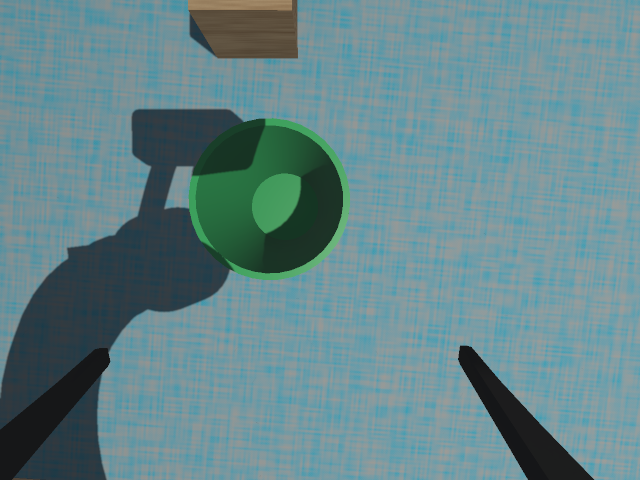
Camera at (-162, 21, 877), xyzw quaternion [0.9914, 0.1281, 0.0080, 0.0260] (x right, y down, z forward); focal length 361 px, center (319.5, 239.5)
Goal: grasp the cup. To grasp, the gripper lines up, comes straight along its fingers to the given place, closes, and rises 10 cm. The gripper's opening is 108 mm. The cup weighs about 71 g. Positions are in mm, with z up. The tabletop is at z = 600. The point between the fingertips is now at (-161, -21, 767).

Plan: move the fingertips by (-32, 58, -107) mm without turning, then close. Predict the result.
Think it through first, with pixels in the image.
Open fingertips: (182, 181) and (364, 181)
Their height above the table: 60 mm
Way in: clear.
The fingers overlap it by 35 mm from their tips.
Width at the pads: 80 mm
Once gripped, the pads press on it head-on.
Weight: about 71 g
Center of mass: (279, 204)
The pads can hold that.
Answer: It's held firmly, and lifts cleanly.

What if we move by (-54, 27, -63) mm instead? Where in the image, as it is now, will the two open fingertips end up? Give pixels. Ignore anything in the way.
(87, 223) and (314, 222)

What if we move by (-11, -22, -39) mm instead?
(124, 362) and (382, 361)

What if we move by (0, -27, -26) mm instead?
(131, 397) and (413, 394)
